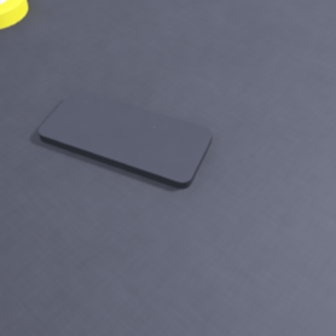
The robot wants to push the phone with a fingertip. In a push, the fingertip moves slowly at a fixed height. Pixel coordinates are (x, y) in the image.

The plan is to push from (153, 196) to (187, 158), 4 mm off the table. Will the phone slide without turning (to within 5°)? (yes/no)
no
